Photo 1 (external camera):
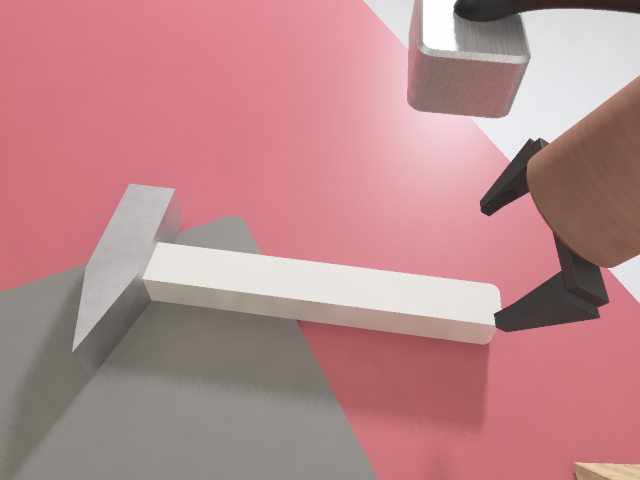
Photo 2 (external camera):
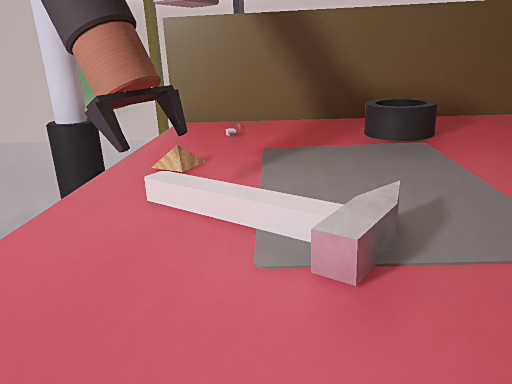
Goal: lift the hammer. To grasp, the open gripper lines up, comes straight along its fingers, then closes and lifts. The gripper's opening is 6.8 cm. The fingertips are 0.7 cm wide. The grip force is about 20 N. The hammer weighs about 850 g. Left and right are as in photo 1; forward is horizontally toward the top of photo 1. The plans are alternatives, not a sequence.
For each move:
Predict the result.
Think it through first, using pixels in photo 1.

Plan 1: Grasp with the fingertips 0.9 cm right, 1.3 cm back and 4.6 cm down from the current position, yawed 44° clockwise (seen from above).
Open fingertips: (451, 360) and (523, 295)
Their height above the table: 1.2 cm
Way in: clear.
The fingers overlap it by 1.2 cm from their tips.
They meet a corner or a slope.
That's too steep for friction to hold.
Answer: It slips out as the fingers close.

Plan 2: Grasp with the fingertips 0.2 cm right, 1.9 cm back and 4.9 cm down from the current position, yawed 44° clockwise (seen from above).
Open fingertips: (440, 371) and (513, 305)
Their height above the table: 1.0 cm
Way in: clear.
The fingers overlap it by 1.4 cm from their tips.
They only catch its edge, so the first finger pushes it aside.
Answer: A finger catches its edge, and pushes it aside.
